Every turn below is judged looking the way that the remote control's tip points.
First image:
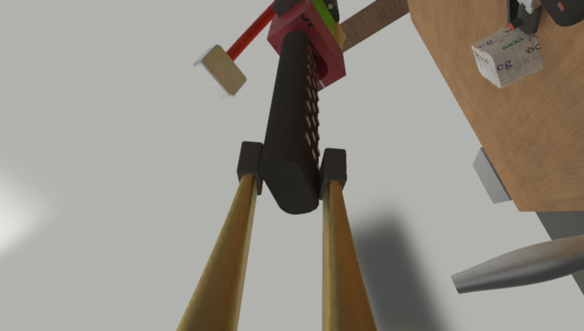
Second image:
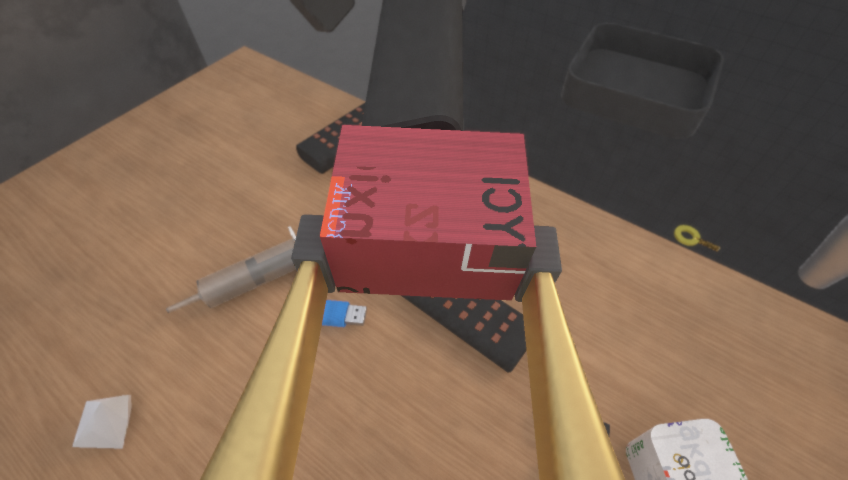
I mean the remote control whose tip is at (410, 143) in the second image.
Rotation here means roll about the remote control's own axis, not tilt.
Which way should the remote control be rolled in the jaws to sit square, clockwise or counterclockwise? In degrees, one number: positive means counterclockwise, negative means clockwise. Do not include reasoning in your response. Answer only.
-22
